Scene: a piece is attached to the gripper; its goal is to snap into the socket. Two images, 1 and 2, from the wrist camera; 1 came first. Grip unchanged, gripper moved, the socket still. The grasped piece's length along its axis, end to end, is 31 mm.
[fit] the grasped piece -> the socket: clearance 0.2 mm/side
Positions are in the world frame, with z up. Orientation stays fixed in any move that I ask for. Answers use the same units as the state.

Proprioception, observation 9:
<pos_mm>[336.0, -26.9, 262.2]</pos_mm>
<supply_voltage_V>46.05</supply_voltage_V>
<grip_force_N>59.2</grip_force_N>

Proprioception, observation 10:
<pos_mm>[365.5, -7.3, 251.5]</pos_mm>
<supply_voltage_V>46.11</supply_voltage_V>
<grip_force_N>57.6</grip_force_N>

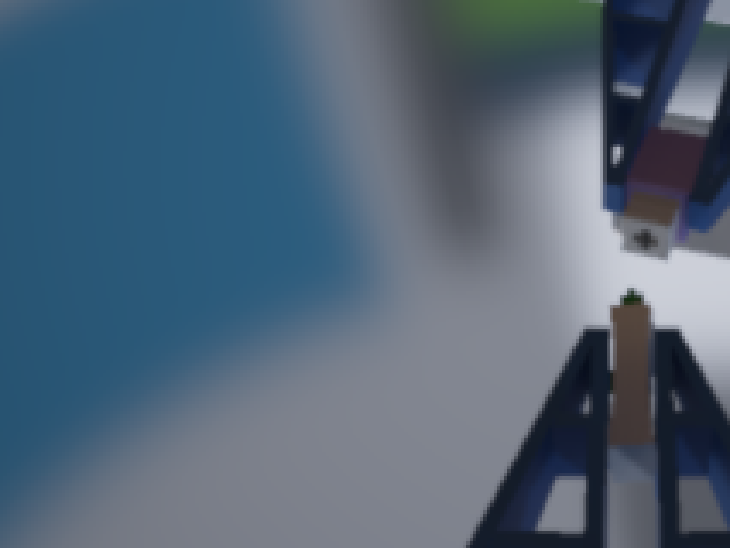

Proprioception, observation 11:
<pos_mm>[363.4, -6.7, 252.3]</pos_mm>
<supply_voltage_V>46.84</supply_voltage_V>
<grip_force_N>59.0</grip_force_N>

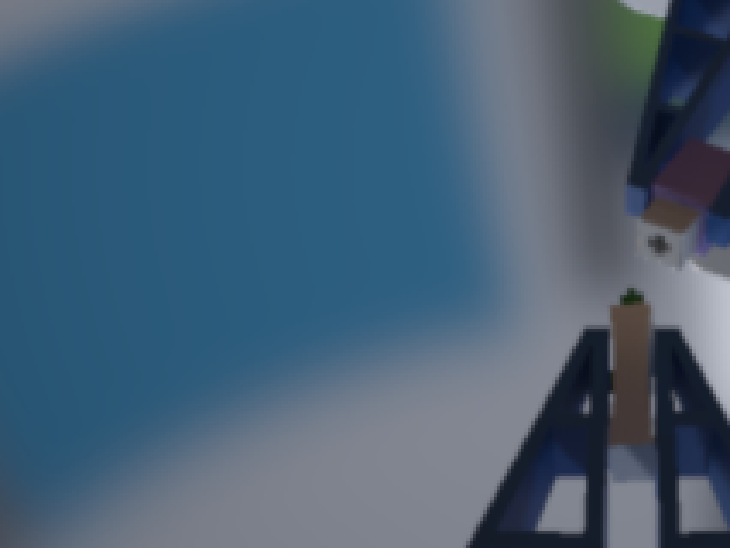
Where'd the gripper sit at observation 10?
[365.5, -7.3, 251.5]
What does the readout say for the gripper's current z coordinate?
252.3 mm
